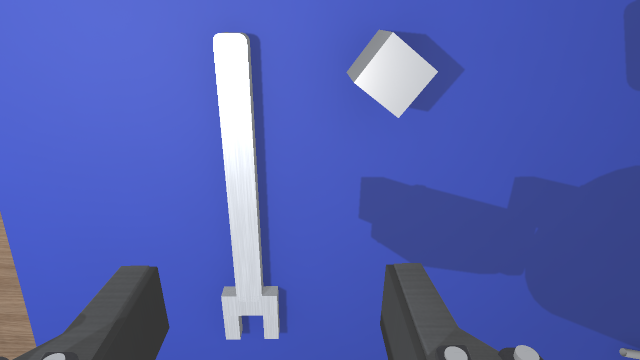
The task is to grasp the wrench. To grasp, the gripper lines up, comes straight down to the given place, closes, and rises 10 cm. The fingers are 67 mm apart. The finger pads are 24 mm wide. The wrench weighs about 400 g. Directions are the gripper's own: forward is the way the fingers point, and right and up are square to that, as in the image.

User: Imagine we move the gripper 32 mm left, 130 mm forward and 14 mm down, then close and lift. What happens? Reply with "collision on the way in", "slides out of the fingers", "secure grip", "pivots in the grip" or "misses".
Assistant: secure grip

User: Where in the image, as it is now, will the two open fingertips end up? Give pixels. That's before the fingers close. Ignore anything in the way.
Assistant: [188, 174] and [293, 174]

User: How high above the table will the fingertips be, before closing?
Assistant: 6 mm

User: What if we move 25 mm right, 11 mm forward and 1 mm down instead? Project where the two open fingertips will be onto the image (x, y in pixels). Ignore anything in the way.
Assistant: [253, 276] and [449, 274]
